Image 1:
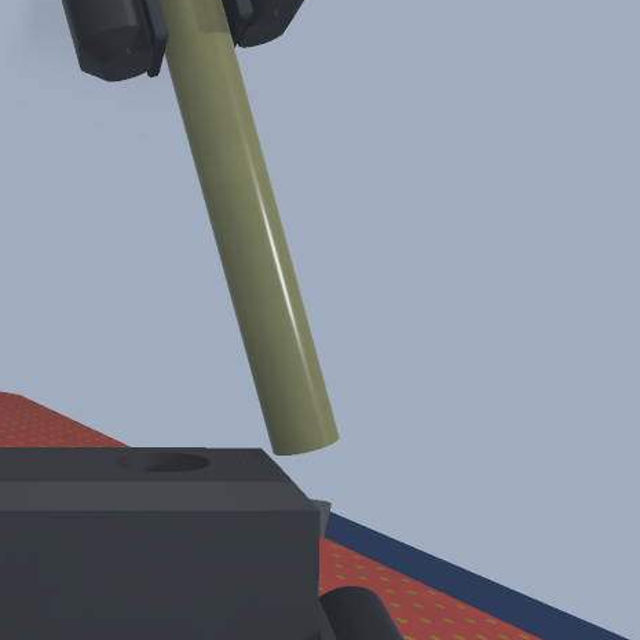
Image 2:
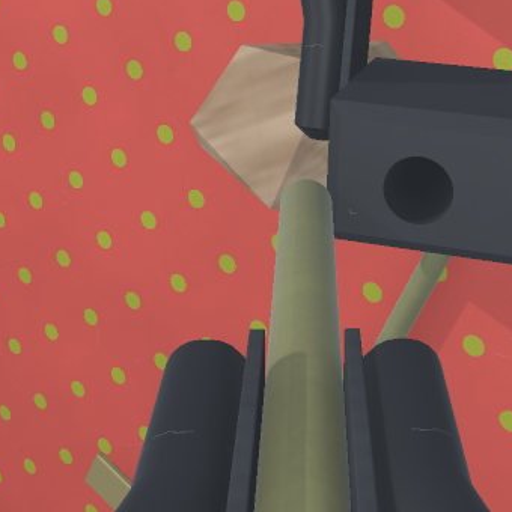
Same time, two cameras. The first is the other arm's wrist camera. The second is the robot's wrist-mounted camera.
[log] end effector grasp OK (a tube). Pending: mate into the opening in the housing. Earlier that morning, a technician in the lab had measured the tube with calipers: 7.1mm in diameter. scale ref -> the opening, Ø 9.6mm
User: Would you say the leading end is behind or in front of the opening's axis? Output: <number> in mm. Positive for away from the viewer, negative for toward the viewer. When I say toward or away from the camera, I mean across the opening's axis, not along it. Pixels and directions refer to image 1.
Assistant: 5.7
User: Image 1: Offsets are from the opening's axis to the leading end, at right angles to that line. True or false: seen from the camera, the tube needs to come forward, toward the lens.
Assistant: True
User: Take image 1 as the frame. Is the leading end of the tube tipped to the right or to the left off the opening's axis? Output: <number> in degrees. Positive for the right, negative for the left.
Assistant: 16
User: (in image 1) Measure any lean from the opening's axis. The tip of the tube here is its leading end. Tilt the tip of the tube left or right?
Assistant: Left
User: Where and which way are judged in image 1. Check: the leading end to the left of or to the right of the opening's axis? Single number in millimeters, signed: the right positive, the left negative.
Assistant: 14.5
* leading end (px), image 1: [305, 444]
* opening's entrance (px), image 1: [162, 461]
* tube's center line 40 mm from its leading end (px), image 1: [205, 72]
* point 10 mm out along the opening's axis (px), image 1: [163, 361]
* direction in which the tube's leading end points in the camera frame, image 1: [0.27, 0.96, 0.03]
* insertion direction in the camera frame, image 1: [-0.01, 1.00, 0.03]
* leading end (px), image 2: [306, 203]
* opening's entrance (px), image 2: [418, 190]
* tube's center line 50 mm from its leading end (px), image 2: [303, 438]
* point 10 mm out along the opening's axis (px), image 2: [405, 217]
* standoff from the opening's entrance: 1.1 mm
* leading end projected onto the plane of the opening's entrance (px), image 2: [308, 200]
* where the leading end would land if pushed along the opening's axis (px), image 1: [305, 454]
